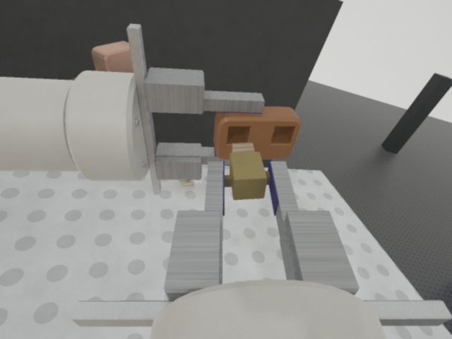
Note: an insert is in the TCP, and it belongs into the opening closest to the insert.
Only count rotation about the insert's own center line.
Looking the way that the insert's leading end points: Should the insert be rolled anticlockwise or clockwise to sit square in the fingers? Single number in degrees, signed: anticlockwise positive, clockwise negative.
+0.1
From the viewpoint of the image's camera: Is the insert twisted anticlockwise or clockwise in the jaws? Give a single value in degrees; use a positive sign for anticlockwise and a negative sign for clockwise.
-0.1
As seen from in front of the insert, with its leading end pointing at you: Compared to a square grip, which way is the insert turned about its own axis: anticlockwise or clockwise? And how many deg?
Anticlockwise, 0.1°
